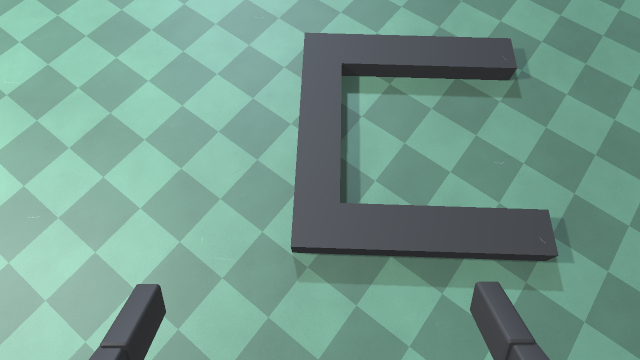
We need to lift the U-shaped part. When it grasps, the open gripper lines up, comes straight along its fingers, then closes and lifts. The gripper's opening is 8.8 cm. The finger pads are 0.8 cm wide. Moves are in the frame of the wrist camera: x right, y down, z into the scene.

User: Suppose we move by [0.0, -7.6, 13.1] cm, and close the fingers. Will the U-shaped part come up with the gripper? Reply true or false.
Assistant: true

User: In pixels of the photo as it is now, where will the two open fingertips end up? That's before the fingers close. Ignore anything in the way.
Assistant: [248, 112] and [390, 111]

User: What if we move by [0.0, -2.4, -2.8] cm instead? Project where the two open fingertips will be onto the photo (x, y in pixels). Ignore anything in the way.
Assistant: [111, 223] and [522, 221]
